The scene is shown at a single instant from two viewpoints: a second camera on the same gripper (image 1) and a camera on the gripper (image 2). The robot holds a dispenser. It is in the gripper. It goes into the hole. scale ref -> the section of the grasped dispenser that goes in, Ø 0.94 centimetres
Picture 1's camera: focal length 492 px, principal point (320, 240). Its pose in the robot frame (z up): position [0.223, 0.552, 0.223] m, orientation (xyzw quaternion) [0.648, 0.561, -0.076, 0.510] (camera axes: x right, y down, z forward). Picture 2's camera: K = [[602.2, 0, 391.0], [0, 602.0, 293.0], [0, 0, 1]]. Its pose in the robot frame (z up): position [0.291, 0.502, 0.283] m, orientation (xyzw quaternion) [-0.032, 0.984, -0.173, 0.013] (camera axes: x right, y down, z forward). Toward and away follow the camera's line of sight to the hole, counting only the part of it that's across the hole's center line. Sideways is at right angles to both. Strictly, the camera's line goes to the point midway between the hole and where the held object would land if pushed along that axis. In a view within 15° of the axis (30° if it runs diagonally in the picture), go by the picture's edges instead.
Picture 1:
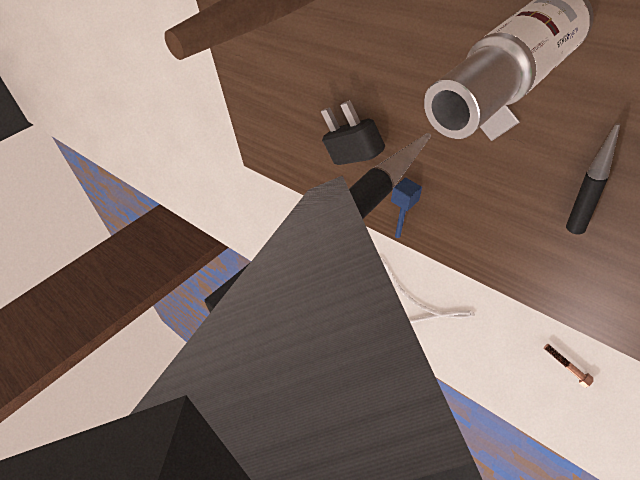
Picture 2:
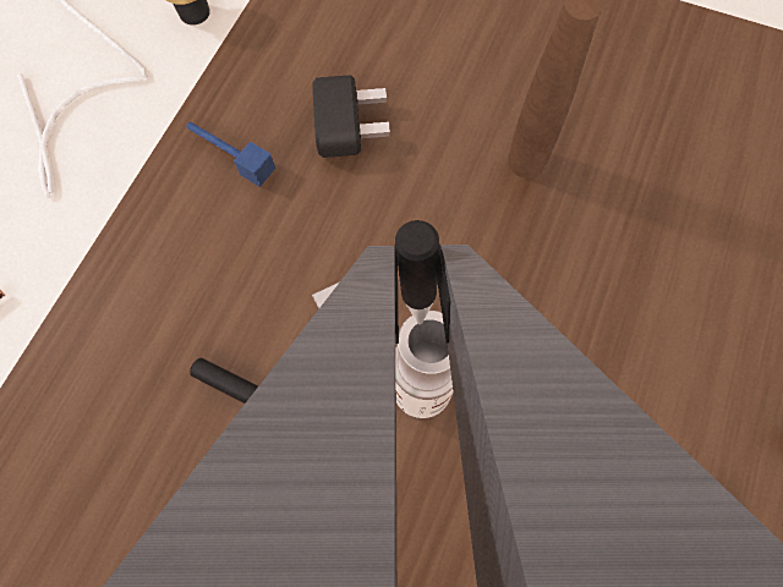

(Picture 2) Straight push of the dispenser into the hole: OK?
Not yet. Tilt the dispenser's back end 2° right, pivoting on its tip. Move the dispenser 4.3 mm right and 3.1 mm to the near side. Then slide it straight in.
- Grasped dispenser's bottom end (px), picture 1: (428, 135)
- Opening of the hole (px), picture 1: (450, 110)
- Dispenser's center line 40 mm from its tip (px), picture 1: (358, 201)
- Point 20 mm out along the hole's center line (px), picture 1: (417, 138)
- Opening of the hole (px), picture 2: (430, 341)
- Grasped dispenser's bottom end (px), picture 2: (420, 321)
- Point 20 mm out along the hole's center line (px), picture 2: (433, 323)
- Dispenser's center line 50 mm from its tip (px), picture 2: (417, 264)
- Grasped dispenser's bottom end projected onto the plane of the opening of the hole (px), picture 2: (419, 330)
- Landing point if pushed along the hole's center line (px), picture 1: (444, 121)

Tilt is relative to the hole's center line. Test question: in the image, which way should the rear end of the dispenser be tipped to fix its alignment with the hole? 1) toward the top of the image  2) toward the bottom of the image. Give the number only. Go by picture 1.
1
